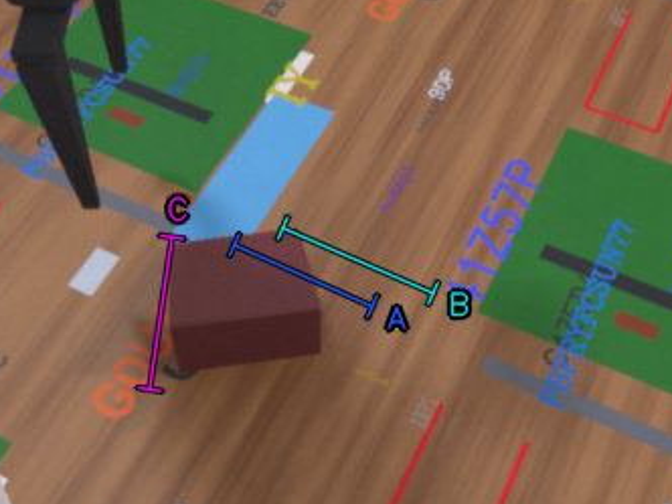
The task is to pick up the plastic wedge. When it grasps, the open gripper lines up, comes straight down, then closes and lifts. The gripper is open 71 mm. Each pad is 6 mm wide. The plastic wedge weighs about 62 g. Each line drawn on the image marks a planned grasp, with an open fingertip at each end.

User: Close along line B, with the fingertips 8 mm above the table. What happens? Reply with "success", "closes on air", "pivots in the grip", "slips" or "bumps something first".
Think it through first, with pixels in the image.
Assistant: Open fingertips: (282, 228) and (433, 293)
Way in: clear.
The fingers overlap it by 1 mm from their tips.
They meet a corner or a slope.
That's too steep for friction to hold.
Answer: slips
